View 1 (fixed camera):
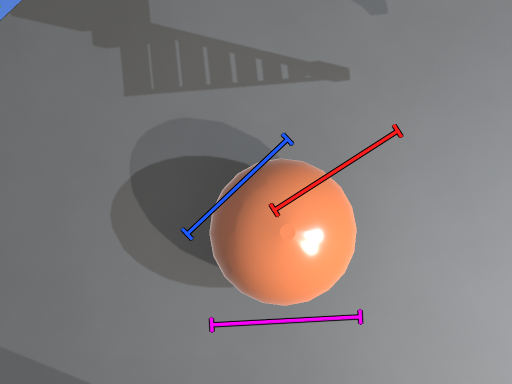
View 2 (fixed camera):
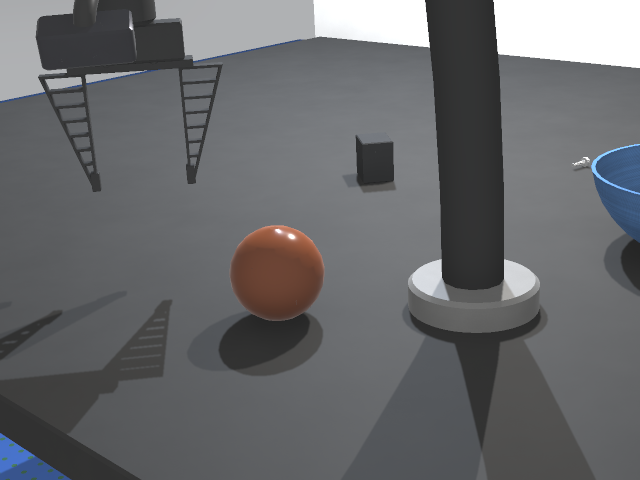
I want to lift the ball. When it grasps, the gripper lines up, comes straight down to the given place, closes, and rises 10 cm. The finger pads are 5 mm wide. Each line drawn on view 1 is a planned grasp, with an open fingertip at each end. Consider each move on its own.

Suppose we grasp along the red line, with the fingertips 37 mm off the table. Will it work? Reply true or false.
false

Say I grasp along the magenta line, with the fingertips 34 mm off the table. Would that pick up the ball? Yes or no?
No
